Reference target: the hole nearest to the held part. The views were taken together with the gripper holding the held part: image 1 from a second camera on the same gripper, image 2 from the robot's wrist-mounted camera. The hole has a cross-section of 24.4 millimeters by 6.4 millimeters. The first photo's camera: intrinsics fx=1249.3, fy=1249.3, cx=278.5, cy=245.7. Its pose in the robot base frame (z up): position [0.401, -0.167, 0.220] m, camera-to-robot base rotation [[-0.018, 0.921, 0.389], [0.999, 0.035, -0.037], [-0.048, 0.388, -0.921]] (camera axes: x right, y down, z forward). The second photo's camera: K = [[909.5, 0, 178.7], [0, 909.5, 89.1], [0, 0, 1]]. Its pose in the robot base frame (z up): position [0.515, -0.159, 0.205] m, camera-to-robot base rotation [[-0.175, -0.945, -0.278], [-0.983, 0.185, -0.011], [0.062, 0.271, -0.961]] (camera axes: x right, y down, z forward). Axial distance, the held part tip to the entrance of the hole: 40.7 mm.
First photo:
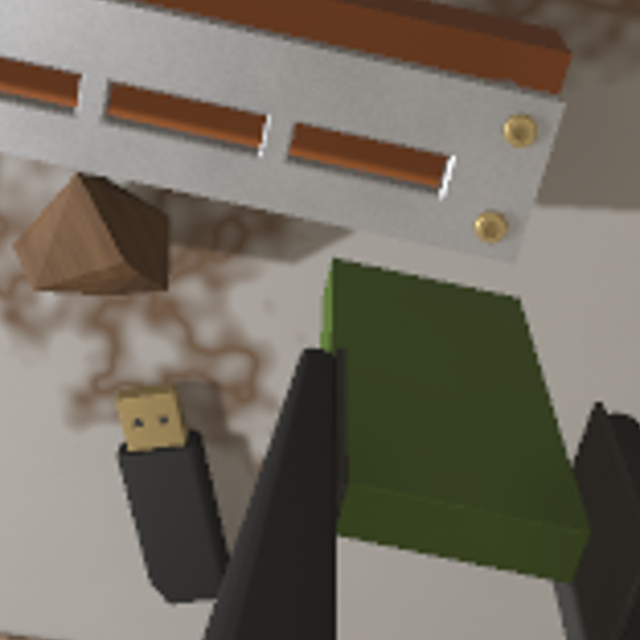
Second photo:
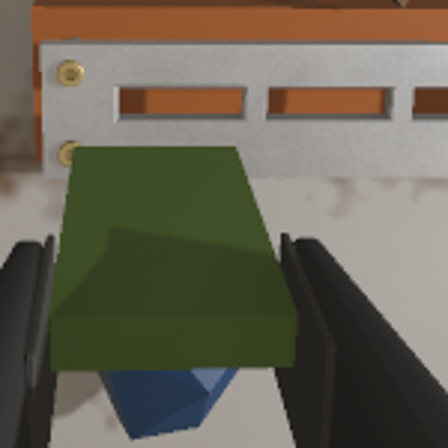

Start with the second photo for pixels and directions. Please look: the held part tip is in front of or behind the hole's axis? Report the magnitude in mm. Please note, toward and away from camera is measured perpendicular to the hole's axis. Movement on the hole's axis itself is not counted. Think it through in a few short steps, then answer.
The second photo: tip at (155, 164), hole at (181, 104)
The first photo: tip at (420, 297), hole at (368, 159)
Let g be the gap along the axis, d the offset away from the second photo's camera, and s the offset to the right in the second photo
s ≈ -6.0 mm
In the second photo it looks 7.9 mm out along the axis: 0.29 g + 0.95 d + 0.06 s = 7.9
In the first photo it looks 17.5 mm out along the axis: 0.32 g - 0.94 d - 0.12 s = 17.5
Solving: g = 41.1 mm, d = -3.9 mm
Answer: 3.9 mm in front
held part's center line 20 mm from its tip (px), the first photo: (430, 374)
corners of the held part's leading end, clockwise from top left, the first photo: (332, 256), (519, 297), (506, 337), (322, 298)
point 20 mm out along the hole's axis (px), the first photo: (371, 206)
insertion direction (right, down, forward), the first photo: [0.05, -0.39, 0.92]
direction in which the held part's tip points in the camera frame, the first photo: [0.05, -0.39, 0.92]
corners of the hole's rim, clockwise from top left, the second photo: (117, 88), (245, 88), (243, 119), (117, 120)
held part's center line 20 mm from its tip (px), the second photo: (160, 220)
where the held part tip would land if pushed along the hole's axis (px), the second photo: (147, 90)
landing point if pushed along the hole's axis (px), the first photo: (405, 185)

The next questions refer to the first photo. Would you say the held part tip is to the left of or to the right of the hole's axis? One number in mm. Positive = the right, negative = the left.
5.2
